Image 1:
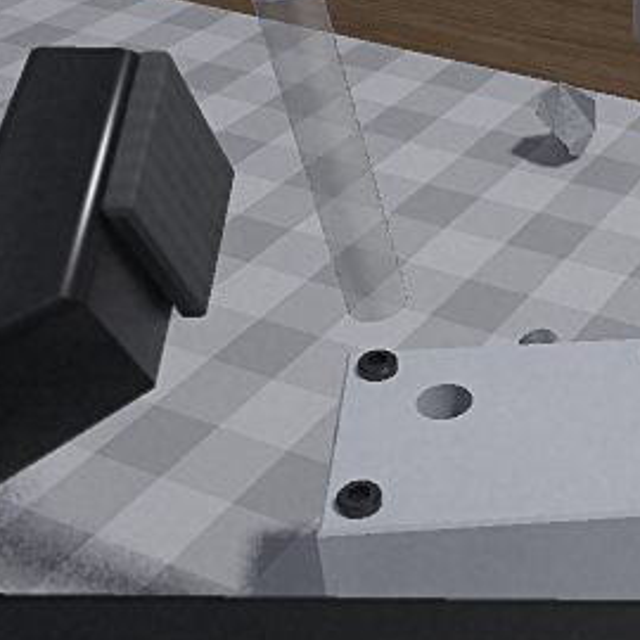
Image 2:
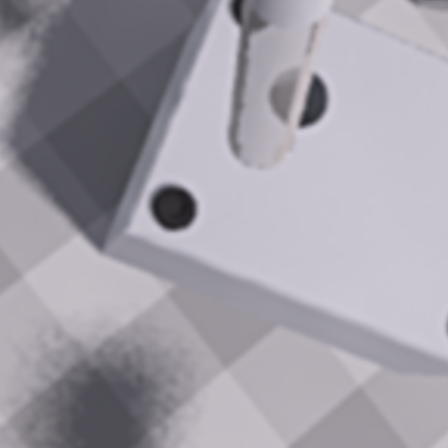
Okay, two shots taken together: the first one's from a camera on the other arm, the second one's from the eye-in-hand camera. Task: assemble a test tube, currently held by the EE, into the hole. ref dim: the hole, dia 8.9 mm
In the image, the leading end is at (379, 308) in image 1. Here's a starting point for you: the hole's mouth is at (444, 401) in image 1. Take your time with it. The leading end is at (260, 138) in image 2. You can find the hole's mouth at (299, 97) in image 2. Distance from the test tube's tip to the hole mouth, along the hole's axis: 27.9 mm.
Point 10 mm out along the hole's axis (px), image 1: (439, 350)
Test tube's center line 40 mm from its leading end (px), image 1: (298, 33)
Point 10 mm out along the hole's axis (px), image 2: (313, 85)
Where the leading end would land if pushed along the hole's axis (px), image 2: (226, 166)
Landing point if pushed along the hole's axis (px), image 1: (398, 461)
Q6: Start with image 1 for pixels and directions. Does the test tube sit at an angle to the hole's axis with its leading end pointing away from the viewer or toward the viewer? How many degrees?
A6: Toward, 8°
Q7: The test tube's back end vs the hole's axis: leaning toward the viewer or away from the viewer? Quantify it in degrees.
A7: Away, 8°
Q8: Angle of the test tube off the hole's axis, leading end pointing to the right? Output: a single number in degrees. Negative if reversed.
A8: 8
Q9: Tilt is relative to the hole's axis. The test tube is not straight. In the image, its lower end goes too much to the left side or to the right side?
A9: right
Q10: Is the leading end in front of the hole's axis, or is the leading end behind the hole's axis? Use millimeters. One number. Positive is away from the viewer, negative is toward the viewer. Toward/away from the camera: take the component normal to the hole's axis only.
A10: -12.6
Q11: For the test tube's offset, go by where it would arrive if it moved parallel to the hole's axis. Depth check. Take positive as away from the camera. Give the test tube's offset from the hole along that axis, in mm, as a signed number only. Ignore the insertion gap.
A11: -12.6
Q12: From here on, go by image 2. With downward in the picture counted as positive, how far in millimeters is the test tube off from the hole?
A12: +10.4 mm
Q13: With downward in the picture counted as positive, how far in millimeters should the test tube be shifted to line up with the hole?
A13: -10.4 mm
